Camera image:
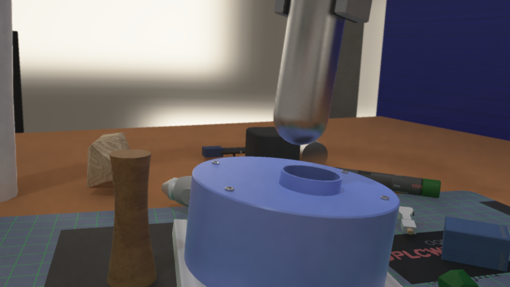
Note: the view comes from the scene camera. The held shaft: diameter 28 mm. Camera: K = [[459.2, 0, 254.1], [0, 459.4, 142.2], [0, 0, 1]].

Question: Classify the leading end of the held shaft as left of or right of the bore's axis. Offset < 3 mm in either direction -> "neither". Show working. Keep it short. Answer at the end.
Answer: Tip at [296, 144], bore at [311, 172]
Gap along the axis ≈ 13.8 mm
Pushed straight in, it lands at [292, 170]
Its miss has a component of 19.0 px left
Scale that way ≈ 1.95 px/mm
Offset = 19.0 / 1.95 = 9.7 mm
Final answer: left
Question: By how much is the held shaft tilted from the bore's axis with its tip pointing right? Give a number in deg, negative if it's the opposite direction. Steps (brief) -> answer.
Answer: Tip at [296, 144]
50 mm back along its center line: [312, 45]
If it were straight, that would be at [310, 44]
The difference has a component of 1.9 px right
At about 2.03 px/mm, that's 1.9 / 2.03 = 0.9 mm
Its rear end leans asin(0.9 / 50) = 1° that way, so its tip points left
Final answer: -1
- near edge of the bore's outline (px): [311, 179]
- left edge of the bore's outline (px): [283, 168]
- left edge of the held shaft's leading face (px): [290, 143]
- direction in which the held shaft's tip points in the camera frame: [-0.15, 0.98, 0.13]
